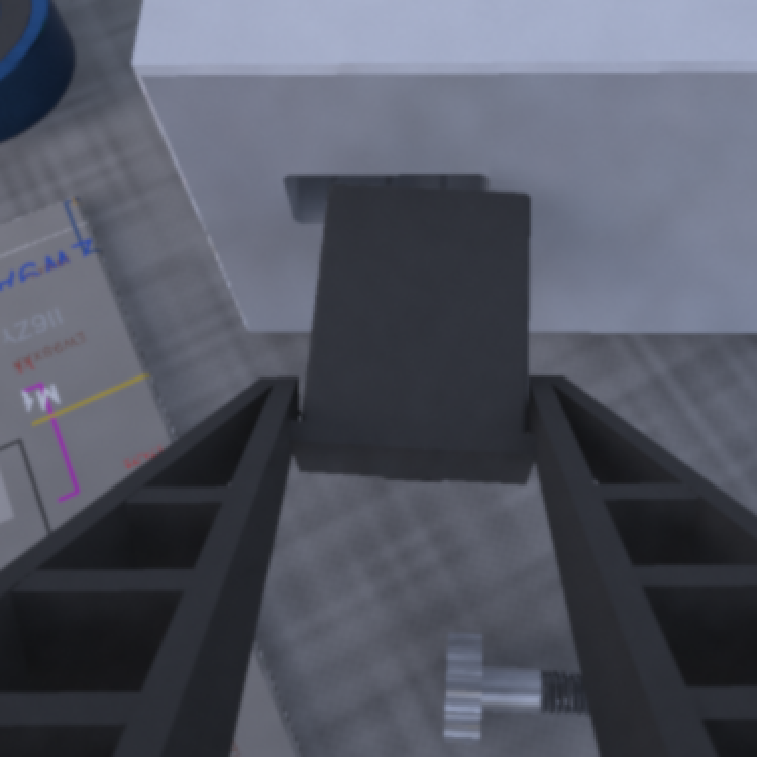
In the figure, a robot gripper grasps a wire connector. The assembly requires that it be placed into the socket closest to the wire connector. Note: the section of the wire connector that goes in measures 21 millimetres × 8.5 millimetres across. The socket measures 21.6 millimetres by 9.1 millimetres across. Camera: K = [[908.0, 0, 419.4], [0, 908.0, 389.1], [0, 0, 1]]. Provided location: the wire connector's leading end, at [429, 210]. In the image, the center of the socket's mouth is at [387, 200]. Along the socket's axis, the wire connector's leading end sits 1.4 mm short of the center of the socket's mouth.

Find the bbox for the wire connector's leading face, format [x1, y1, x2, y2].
[327, 180, 531, 237]

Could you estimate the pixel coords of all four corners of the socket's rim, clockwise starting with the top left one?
[281, 174], [490, 173], [486, 223], [294, 224]

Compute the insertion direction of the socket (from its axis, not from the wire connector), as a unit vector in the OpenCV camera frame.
[0.02, -0.92, 0.40]

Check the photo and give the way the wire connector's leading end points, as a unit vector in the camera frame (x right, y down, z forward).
[0.06, -0.92, 0.40]

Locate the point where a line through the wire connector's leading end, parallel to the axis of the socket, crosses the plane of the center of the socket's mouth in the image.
[429, 198]

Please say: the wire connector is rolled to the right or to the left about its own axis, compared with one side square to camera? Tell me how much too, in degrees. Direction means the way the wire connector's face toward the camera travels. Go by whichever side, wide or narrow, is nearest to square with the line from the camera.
1 degree left

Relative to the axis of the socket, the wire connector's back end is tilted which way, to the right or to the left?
left
